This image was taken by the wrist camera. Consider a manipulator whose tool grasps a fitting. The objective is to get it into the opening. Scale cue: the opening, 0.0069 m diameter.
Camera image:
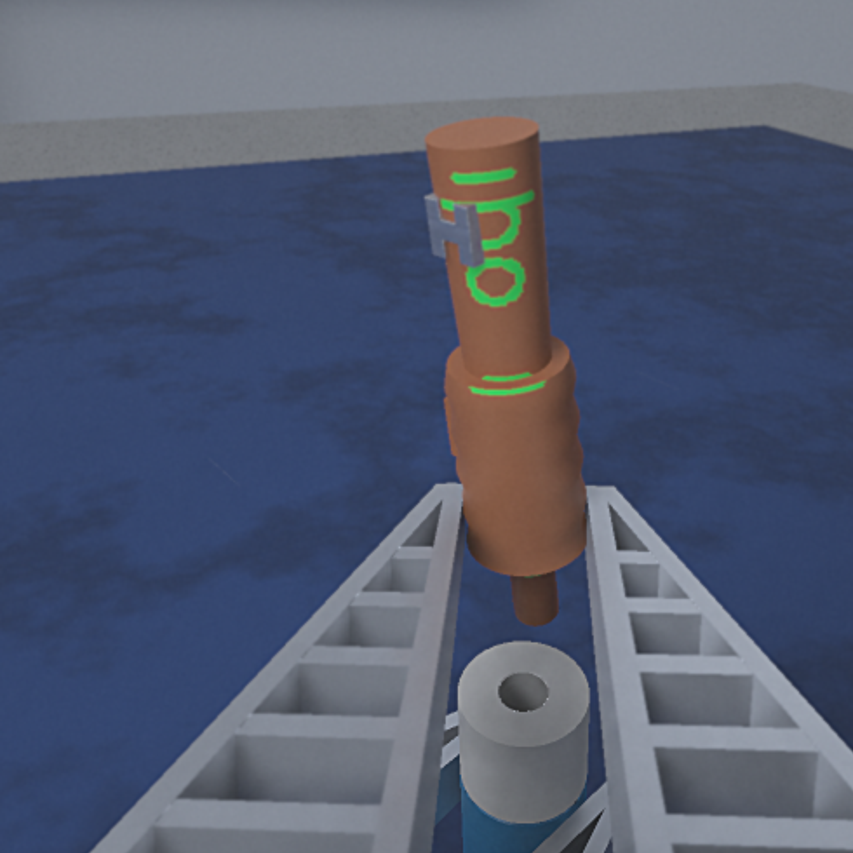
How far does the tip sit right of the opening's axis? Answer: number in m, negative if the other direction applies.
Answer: 0.002
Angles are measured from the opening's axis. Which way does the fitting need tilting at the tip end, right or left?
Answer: Left
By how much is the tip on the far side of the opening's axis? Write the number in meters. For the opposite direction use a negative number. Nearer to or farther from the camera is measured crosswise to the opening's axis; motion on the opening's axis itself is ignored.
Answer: 0.003
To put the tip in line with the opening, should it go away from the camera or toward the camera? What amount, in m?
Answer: toward, 0.003 m
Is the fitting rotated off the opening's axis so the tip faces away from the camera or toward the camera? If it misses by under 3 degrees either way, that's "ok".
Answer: ok
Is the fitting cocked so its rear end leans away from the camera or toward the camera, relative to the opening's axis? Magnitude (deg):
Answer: toward, 0.3 degrees
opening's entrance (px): (523, 690)
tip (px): (536, 610)
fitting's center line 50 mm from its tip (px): (499, 281)
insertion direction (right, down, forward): [0.02, 0.93, 0.36]
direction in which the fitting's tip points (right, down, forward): [0.11, 0.93, 0.36]
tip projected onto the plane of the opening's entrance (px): (536, 676)
